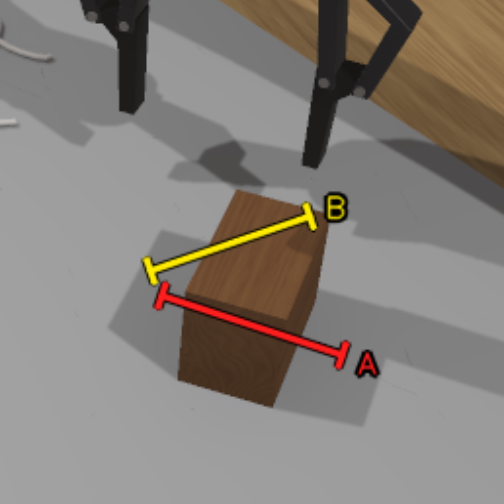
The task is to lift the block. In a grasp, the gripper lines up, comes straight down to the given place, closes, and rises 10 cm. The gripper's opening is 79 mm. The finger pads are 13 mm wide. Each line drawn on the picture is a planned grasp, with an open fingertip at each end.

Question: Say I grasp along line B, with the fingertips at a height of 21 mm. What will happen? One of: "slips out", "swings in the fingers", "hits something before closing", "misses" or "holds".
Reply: slips out
